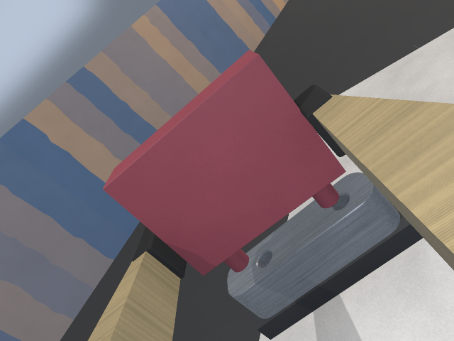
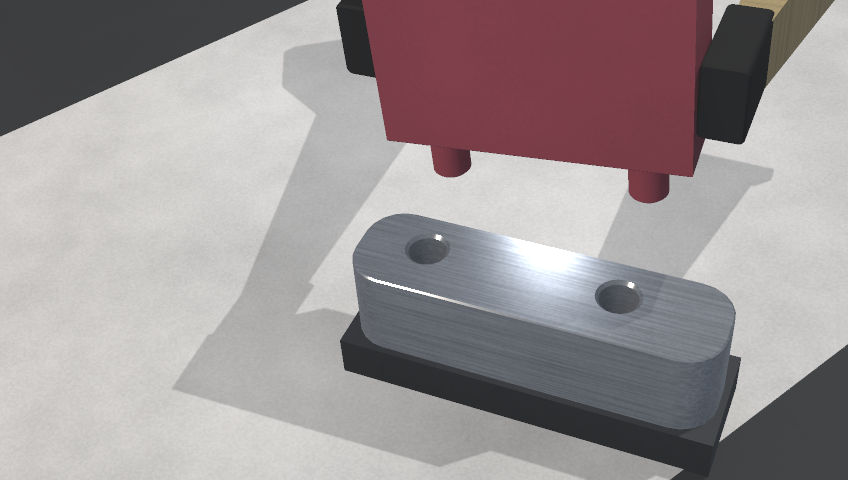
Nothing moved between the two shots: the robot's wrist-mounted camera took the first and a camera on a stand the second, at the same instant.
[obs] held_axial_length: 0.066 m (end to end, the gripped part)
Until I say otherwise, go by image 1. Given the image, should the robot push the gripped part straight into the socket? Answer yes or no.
No. Swing the gripped part's back end 4.0° toward the bottom of the picture, pivoting on its leading end. Twist it 2.8° clockwise, as seen from its back end. Move the gripped part 5.5 mm toward the top of the picture and 14.6 mm further from the camera. Then slide it straight in.

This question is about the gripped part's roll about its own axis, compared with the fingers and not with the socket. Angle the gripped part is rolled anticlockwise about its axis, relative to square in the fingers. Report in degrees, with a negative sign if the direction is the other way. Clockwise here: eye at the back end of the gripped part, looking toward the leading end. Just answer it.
3.4
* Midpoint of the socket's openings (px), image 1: (300, 231)
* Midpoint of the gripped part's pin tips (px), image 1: (284, 233)
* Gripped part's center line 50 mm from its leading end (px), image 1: (206, 150)
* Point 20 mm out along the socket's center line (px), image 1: (273, 206)
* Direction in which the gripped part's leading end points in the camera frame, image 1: [0.64, 0.68, 0.36]
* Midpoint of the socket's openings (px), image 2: (520, 272)
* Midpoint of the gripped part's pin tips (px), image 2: (548, 179)
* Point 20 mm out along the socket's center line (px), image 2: (520, 205)
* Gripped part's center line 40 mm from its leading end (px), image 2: (536, 27)
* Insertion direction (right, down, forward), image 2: [0.06, 0.74, 0.67]
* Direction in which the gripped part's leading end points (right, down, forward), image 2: [0.13, 0.76, 0.64]
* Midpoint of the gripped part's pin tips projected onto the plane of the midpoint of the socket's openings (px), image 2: (547, 230)
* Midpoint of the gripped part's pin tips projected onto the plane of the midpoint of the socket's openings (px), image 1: (307, 254)

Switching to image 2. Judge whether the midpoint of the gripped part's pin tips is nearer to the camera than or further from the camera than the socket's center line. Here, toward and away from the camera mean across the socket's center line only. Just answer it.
Further

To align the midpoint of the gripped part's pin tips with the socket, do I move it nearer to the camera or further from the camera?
Nearer
